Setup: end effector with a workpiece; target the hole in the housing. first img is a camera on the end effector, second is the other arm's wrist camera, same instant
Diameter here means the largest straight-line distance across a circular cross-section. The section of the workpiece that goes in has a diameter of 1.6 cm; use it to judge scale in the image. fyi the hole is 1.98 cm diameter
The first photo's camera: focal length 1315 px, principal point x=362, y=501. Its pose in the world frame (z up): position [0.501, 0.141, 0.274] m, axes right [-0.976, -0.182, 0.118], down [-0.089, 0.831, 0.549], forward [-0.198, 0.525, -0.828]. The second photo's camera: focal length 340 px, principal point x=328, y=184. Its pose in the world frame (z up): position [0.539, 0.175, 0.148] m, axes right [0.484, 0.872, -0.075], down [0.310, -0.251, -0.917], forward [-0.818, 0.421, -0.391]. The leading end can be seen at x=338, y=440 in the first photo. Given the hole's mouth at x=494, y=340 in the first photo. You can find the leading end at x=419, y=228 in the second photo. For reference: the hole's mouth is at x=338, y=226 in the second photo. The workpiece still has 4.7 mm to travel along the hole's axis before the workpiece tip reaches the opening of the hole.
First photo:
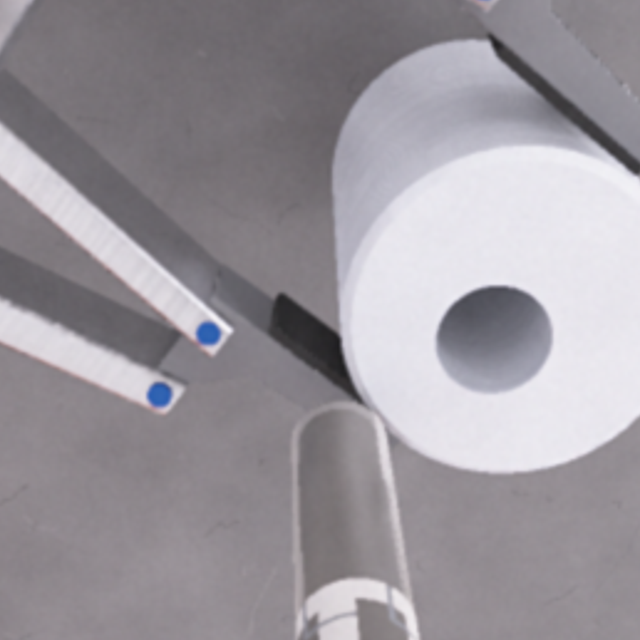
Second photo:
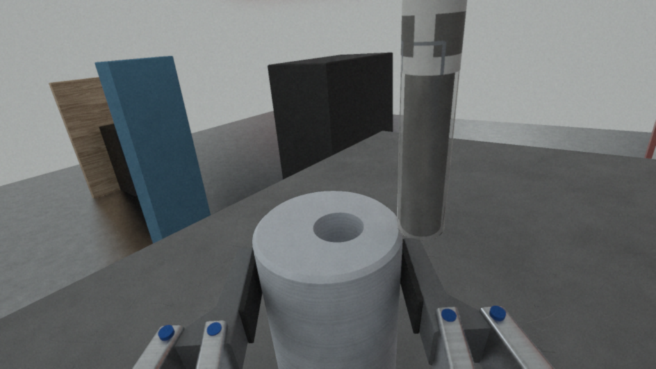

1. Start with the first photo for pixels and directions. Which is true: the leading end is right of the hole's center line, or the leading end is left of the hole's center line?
Left
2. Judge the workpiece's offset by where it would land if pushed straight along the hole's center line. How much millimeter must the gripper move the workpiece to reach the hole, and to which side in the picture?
28.4 mm to the right
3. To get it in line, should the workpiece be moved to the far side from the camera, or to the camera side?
To the camera side, 11.1 mm.
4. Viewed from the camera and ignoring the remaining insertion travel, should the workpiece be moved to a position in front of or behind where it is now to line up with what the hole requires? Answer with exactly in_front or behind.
in_front
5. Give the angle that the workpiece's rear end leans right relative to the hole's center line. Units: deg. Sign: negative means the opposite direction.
1
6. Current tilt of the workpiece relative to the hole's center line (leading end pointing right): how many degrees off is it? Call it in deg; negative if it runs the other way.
-1
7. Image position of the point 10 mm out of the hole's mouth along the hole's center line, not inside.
x=502, y=366
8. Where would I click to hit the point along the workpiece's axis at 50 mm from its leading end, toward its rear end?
x=354, y=612
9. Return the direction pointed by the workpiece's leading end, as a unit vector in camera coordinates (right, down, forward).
[-0.06, -0.51, 0.86]
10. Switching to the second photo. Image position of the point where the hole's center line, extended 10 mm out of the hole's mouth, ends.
x=337, y=204
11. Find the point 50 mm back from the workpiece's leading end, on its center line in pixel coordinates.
x=428, y=83
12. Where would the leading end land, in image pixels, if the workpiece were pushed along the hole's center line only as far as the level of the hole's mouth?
x=419, y=238
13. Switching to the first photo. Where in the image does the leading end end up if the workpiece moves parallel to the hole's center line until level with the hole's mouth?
x=338, y=427
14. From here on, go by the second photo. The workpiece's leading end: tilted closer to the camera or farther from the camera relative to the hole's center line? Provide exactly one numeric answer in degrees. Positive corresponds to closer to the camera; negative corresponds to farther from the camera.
1
